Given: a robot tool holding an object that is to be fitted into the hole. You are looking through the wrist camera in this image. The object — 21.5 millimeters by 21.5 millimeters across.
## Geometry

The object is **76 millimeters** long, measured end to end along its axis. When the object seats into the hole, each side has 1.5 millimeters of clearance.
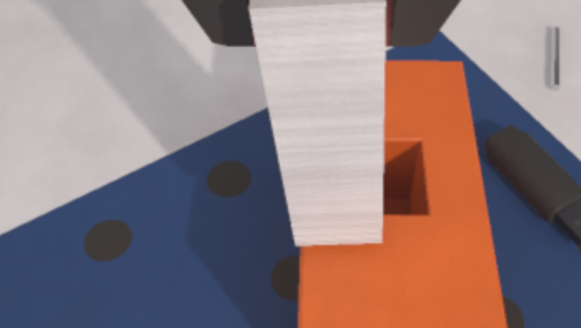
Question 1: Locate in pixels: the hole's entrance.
[379, 175]
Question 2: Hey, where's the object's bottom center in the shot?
[338, 207]
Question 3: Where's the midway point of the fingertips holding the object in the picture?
[321, 40]
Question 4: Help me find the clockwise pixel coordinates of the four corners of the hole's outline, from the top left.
[334, 139], [421, 139], [429, 214], [334, 213]
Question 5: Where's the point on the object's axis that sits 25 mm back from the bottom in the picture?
[333, 148]
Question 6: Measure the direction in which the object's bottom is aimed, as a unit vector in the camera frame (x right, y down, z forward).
[0.07, 0.61, 0.79]
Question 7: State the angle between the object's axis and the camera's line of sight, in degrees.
32
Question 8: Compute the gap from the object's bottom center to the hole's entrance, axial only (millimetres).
2.2
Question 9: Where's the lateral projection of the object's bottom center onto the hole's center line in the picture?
[380, 170]
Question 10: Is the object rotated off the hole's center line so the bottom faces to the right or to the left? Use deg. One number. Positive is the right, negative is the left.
+4
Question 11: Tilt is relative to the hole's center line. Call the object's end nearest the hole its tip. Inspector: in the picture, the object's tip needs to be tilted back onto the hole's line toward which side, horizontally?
Left
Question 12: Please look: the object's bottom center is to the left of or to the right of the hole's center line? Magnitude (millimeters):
10.2 mm left
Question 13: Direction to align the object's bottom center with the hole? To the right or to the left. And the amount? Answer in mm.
10.2 mm right
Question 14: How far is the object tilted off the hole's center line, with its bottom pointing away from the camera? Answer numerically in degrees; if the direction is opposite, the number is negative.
-1
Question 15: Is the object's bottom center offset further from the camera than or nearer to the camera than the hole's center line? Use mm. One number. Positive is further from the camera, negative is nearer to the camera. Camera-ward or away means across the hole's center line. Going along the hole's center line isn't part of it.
-12.7
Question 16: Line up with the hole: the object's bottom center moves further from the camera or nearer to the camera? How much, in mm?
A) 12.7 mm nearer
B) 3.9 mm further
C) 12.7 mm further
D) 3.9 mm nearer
C
